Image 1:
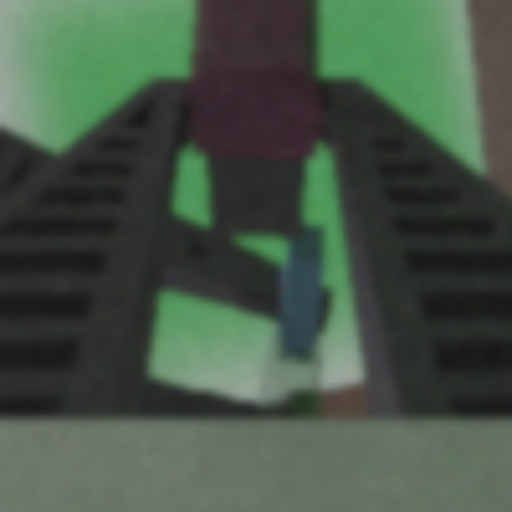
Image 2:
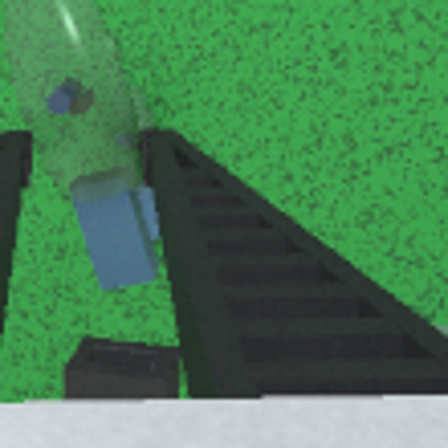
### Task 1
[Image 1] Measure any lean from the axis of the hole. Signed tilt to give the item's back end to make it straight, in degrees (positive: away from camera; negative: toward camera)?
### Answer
+16°
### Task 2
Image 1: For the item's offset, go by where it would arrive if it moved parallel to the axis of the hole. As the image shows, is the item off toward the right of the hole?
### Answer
Yes
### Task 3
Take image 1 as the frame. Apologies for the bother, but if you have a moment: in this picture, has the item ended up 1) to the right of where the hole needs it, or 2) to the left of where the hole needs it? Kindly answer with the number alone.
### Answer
1
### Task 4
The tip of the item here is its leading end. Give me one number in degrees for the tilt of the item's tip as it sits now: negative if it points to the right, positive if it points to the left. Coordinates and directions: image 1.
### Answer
-5°
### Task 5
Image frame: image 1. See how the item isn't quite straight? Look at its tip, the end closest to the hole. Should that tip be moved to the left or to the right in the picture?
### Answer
Left
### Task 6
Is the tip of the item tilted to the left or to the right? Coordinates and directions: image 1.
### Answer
The tip is tilted to the right.
